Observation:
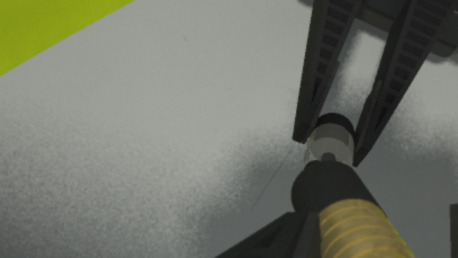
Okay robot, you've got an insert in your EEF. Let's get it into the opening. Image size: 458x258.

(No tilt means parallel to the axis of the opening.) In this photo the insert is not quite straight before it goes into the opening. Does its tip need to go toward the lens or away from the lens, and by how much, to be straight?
Toward the lens, 6°
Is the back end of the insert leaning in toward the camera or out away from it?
toward
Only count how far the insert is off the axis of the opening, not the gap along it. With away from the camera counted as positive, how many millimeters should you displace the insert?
19.1 mm
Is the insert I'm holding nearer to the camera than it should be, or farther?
It's nearer than it should be.
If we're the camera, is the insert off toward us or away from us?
toward us
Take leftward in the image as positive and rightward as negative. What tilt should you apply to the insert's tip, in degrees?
-16°
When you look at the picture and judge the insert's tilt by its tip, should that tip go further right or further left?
The tip should go further right.
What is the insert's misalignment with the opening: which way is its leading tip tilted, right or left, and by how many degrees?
Left, 16 degrees
